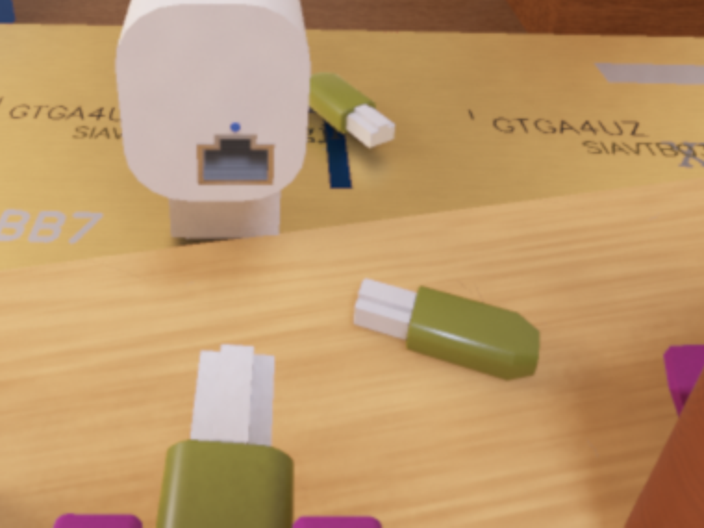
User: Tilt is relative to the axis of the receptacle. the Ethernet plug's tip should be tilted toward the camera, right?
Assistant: no
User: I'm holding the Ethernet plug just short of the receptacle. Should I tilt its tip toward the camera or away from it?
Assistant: Away from the camera.
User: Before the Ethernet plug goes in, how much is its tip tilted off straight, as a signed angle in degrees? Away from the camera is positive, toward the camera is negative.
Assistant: -8°
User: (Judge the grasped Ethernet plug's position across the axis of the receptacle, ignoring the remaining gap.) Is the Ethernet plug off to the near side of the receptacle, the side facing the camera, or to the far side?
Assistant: far
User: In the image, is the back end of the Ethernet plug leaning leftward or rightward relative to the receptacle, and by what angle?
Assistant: Leftward, 4°
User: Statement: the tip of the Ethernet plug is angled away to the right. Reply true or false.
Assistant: true
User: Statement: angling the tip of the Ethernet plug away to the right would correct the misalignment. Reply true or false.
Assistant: false
